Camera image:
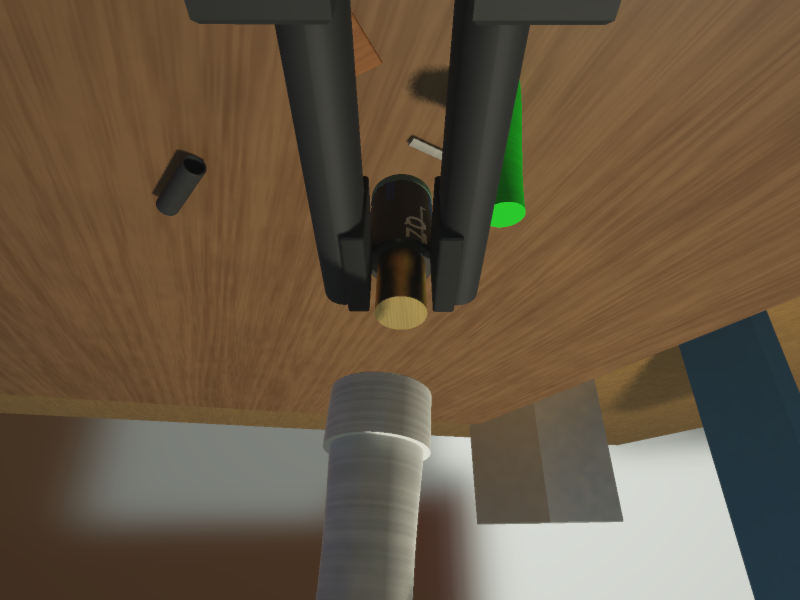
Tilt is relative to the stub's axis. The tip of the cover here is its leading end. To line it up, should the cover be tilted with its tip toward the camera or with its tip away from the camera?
Tilt it 5° with its tip away from the camera.
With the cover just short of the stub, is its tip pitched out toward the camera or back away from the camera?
Out toward the camera
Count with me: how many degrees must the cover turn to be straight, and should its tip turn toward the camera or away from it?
5 degrees, away from the camera.
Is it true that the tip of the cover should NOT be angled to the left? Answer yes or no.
no
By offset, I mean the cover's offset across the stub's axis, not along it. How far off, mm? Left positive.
5 mm
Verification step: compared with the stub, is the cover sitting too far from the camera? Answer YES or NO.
YES
